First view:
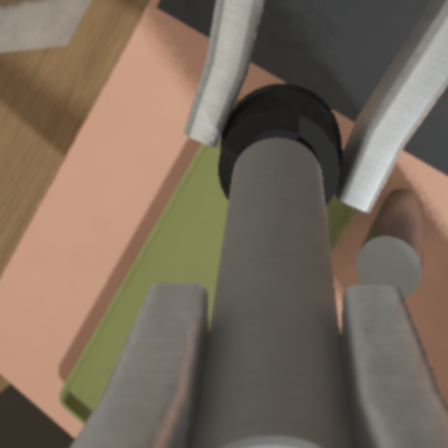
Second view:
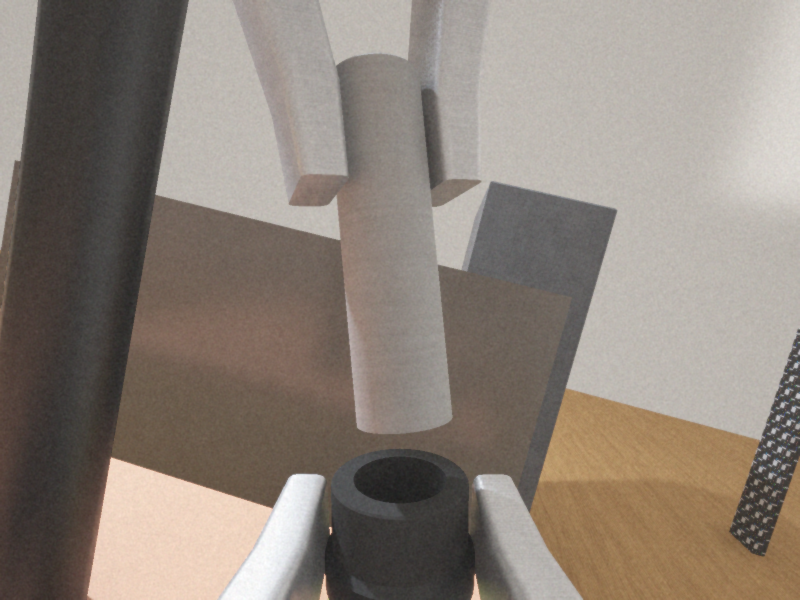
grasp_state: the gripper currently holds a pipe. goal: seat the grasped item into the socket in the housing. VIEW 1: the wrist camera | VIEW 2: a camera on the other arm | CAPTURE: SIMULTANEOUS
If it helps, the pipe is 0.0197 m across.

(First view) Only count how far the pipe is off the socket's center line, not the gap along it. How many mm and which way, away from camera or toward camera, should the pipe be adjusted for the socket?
3.3 mm away from the camera.
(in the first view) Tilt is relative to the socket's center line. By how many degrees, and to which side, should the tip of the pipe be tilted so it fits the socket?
3° to the right
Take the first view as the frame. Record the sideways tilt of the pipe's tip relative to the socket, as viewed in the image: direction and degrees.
Left, 3°
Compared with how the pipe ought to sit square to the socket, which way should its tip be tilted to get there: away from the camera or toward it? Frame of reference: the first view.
Away from the camera
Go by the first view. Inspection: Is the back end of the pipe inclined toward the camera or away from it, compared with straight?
The back end is inclined 8° away from the camera.
